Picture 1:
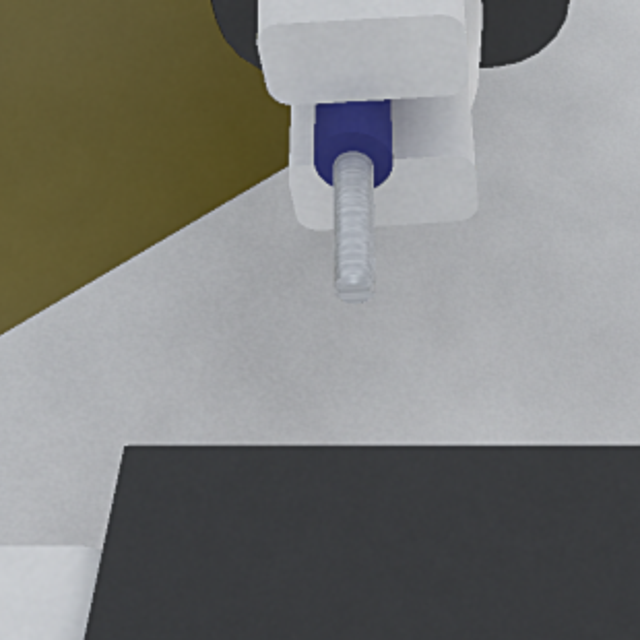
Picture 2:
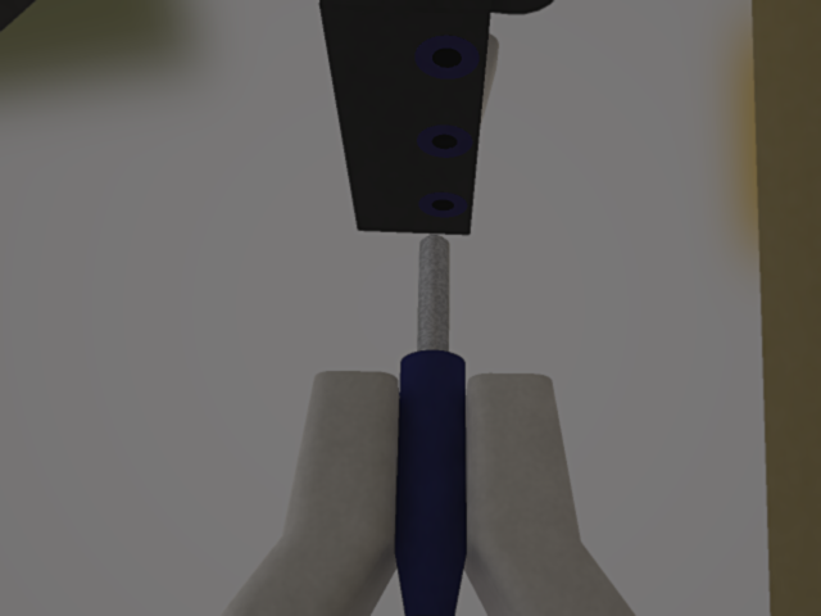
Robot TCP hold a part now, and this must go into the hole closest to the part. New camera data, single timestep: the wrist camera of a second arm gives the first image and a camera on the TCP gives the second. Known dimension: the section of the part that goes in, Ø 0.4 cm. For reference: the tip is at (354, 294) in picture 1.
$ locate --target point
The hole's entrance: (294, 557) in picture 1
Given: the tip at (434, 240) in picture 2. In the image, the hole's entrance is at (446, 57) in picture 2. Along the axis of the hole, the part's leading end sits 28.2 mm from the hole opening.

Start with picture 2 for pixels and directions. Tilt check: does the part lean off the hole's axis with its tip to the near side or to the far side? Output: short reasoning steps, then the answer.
Tip at (434, 240)
30 mm back along its center line: (431, 458)
If it were straight, that would be at (422, 464)
The difference has a component of 5.3 px to the near side
At about 1.92 px/mm, that's 5.3 / 1.92 = 2.8 mm
Its back end leans asin(2.8 / 30) = 5° that way, so its tip points to the far side
=> Far side
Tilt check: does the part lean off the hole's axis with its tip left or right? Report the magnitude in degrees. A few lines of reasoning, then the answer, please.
Tip at (434, 240)
30 mm back along its center line: (431, 458)
If it were straight, that would be at (422, 464)
The difference has a component of 8.4 px right
At about 8.55 px/mm, that's 8.4 / 8.55 = 1.0 mm
Its back end leans asin(1.0 / 30) = 2° that way, so its tip points left
=> Left, 2°
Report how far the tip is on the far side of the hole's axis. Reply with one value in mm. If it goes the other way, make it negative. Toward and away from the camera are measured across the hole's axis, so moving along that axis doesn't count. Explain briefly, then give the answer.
Picture 2: tip at (434, 240), hole at (446, 57)
Picture 1: tip at (354, 294), hole at (294, 557)
Let g be the gap along the axis, d the offset away from picture 2's camera, and s the offset to the right in picture 2
s ≈ -0.5 mm
In picture 2 it looks 23.3 mm out along the axis: 0.76 g + 0.65 d = 23.3
In picture 1 it looks 2.6 mm across the axis (right is positive): 0.97 d + 0.24 s = 2.6
Solving: g = 28.3 mm, d = 2.8 mm
=> 2.8
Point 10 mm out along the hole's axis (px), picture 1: (306, 457)
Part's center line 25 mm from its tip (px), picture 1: (353, 116)
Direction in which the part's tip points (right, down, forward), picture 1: [0.09, 0.83, -0.55]
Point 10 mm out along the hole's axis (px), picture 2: (444, 115)
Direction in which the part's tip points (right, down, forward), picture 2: [0.02, -0.88, 0.48]
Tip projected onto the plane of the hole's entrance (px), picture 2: (443, 70)
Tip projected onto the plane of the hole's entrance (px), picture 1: (327, 554)
